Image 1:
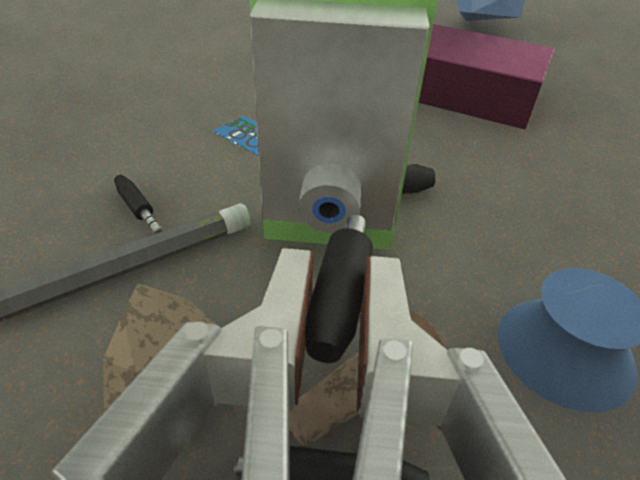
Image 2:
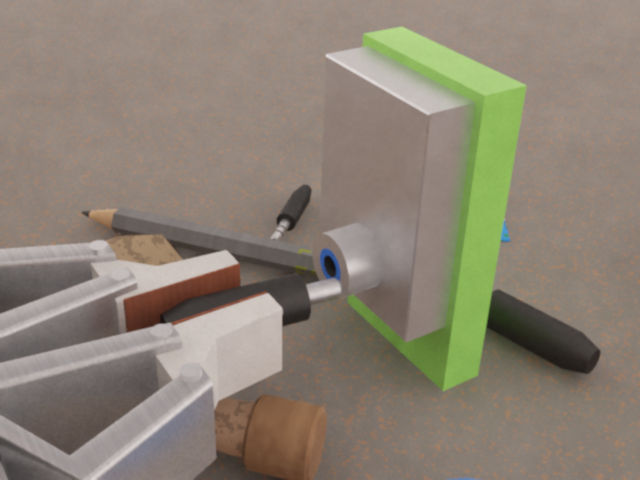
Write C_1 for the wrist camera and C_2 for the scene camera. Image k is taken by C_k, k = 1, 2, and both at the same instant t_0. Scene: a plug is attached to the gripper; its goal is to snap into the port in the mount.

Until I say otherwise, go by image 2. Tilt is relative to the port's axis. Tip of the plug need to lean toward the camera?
No
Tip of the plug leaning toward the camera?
Yes
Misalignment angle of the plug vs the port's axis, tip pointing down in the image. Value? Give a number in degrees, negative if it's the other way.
5
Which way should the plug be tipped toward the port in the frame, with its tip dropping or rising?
rising
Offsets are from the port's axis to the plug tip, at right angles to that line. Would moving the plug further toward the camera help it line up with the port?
No
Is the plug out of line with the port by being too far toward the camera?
Yes
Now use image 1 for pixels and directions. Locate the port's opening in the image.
(329, 210)
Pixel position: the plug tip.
(356, 220)
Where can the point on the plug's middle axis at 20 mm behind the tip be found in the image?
(344, 268)
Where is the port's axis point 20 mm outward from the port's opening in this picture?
(323, 257)
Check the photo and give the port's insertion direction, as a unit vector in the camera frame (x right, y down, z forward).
[0.09, -0.68, 0.73]
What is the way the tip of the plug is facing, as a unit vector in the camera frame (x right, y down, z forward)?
[0.21, -0.66, 0.72]
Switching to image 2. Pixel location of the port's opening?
(330, 266)
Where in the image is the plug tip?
(339, 287)
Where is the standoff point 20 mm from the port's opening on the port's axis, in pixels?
(265, 287)
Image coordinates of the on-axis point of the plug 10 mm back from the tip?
(304, 295)
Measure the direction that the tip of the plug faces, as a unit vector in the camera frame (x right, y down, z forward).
[0.91, -0.20, 0.38]
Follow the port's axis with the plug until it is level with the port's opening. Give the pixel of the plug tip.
(347, 284)
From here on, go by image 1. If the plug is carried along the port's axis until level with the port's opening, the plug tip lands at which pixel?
(357, 214)
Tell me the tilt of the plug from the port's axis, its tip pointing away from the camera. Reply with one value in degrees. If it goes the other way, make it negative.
0
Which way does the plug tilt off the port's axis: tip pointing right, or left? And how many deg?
7° right
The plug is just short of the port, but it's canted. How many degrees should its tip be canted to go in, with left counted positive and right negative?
+7°
